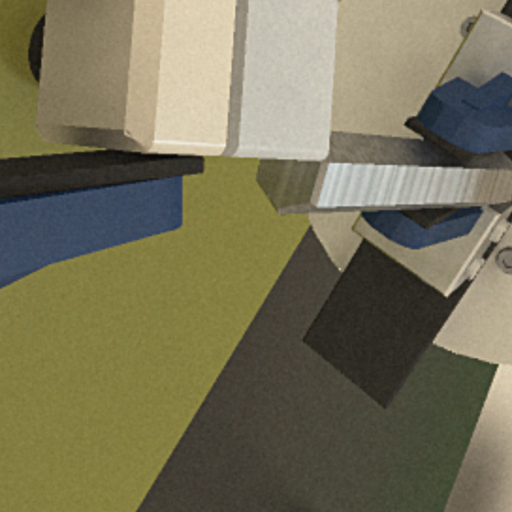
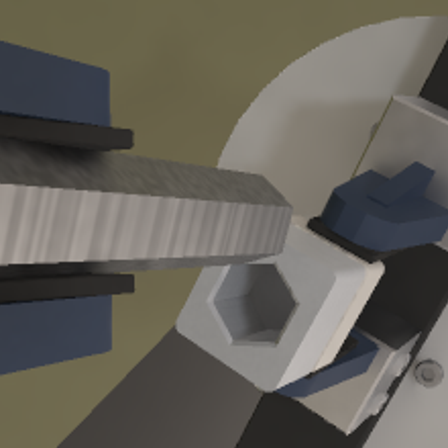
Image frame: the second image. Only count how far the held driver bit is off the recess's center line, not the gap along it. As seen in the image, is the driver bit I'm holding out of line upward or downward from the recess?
upward

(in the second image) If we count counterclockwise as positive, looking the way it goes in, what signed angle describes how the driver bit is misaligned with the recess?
14°

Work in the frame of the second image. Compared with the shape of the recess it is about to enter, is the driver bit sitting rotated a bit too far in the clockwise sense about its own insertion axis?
No

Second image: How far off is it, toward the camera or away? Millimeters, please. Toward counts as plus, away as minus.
+4.0 mm

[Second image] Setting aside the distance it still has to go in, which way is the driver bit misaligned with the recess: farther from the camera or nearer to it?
Nearer

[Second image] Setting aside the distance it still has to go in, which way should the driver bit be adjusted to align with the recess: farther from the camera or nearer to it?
Farther

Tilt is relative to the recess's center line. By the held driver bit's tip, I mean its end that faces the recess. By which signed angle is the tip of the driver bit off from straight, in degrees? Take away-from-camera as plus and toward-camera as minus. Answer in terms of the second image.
-2°
